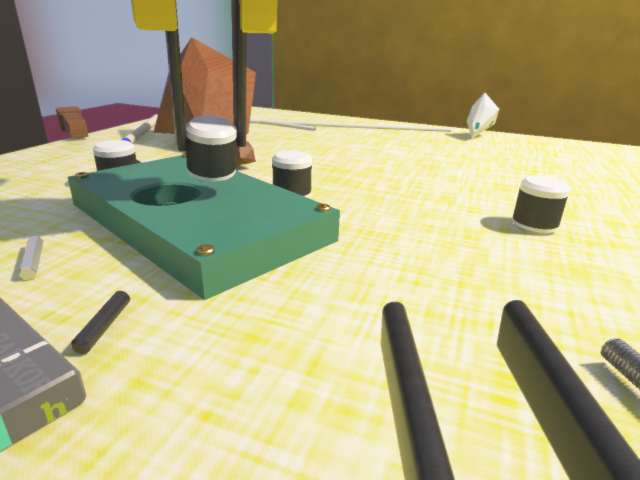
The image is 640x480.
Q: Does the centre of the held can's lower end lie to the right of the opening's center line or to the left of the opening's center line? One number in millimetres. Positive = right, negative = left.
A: 22

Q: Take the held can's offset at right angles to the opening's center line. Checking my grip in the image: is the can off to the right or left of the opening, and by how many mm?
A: Right, 22 mm

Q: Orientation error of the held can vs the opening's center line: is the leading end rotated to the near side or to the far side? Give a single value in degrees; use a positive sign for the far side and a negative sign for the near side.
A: 11.1

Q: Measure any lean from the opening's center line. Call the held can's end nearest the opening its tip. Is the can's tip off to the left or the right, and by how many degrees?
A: The left, 3.1°

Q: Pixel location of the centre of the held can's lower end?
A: (211, 173)

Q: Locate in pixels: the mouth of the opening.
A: (167, 192)

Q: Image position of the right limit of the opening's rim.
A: (200, 190)

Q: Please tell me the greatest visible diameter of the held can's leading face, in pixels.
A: 40

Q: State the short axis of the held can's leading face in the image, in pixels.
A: 18

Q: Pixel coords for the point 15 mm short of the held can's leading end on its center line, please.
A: (211, 144)

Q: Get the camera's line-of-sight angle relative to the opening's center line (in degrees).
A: 70.6

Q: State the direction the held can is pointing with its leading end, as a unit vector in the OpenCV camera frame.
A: [-0.14, 0.80, 0.58]

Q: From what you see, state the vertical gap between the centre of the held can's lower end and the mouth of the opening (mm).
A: 10

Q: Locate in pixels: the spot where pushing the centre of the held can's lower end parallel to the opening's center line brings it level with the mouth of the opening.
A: (213, 193)

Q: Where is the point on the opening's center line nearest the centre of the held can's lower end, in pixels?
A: (164, 172)
